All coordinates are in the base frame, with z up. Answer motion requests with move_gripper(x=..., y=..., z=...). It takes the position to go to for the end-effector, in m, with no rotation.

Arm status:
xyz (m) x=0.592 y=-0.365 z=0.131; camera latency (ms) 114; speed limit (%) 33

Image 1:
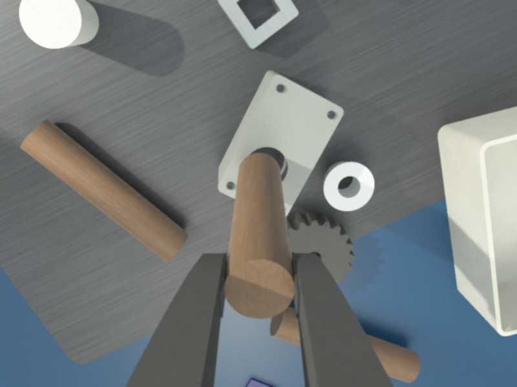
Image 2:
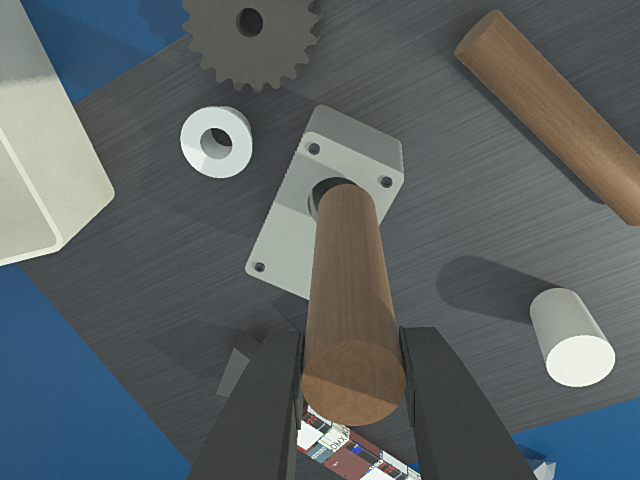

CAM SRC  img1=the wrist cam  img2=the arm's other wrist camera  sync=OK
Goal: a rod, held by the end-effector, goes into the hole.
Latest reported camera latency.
114 ms

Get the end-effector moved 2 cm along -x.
move_gripper(x=0.572, y=-0.365, z=0.131)
